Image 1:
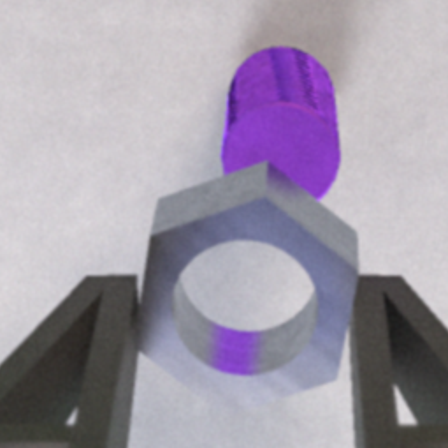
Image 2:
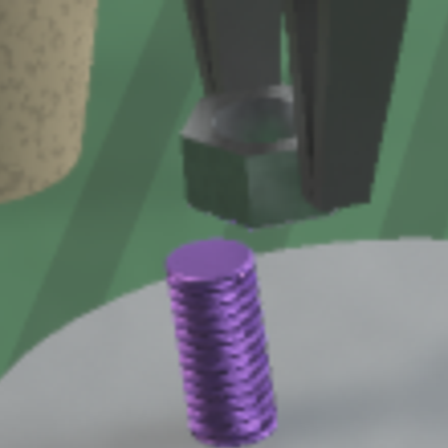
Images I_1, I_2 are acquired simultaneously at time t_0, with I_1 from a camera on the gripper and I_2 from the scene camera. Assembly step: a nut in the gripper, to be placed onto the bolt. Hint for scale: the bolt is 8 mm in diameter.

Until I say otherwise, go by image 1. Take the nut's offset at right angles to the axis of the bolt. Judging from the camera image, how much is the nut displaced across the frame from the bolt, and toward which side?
1.9 mm toward the left
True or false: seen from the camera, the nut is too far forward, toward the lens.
False
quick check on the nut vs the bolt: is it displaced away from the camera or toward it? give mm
away from the camera, 5.7 mm
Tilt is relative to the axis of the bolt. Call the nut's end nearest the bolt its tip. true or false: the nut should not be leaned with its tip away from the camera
false
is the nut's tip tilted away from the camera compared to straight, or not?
no
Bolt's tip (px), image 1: (280, 159)
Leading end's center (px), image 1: (248, 267)
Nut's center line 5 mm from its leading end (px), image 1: (245, 297)
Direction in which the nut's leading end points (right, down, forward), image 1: [0.02, -0.42, 0.91]
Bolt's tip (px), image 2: (208, 258)
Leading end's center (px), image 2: (270, 194)
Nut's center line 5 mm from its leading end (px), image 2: (266, 139)
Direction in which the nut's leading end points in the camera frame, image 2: [-0.01, 0.81, 0.59]
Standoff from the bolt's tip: 0.0050 m
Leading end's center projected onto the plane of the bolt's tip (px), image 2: (278, 247)
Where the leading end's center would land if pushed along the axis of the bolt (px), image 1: (249, 242)
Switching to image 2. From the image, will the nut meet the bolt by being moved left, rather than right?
Yes
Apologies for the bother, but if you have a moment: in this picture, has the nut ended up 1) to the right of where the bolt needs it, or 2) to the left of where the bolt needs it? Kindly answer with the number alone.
1
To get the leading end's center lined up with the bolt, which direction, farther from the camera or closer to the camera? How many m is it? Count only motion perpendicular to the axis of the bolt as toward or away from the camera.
Closer, 0.0004 m
